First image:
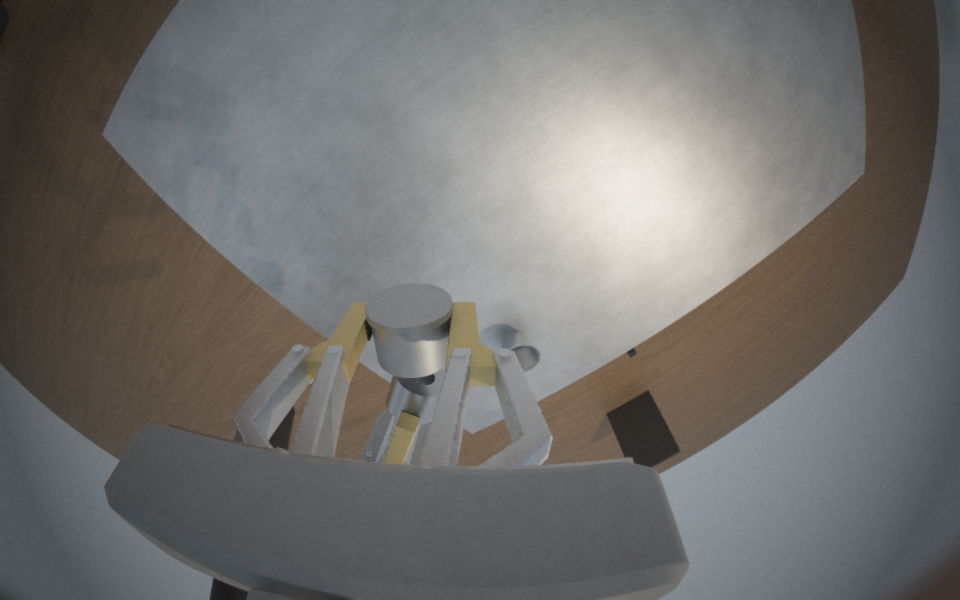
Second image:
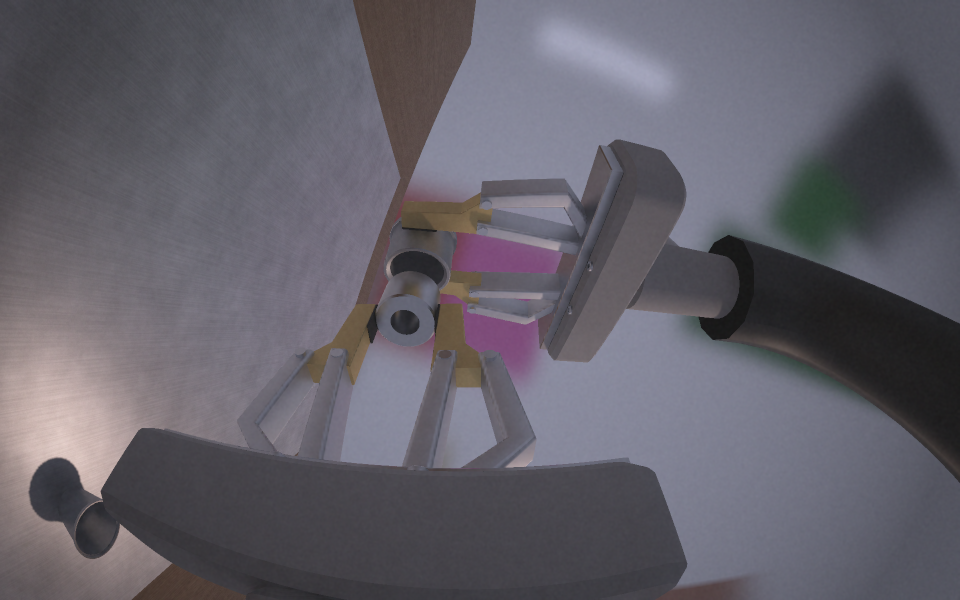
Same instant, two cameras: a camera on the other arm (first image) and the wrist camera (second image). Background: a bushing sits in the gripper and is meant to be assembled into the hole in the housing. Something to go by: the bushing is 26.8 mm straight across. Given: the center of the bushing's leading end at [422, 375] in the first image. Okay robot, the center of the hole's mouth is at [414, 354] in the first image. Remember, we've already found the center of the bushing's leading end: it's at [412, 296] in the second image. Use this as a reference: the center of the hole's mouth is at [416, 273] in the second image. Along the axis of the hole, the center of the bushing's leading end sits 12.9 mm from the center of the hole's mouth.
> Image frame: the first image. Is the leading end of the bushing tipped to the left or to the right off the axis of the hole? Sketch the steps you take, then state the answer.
Leading end at [422, 375]
20 mm back along its center line: [412, 402]
If it were straight, that would be at [426, 404]
The difference has a component of 13.4 px to the left
At about 1.97 px/mm, that's 13.4 / 1.97 = 6.8 mm
Its tail end leans asin(6.8 / 20) = 20° that way, so its leading end points to the right
=> right
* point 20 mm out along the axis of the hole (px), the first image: [418, 386]
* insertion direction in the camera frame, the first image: [0.00, -0.87, -0.49]
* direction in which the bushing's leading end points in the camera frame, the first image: [0.35, -0.82, -0.45]
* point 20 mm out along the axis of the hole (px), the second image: [410, 305]
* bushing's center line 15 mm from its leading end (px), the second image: [407, 313]
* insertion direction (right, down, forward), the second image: [0.03, -0.77, 0.64]
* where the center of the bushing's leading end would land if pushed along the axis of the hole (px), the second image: [416, 276]
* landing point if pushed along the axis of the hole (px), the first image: [419, 354]
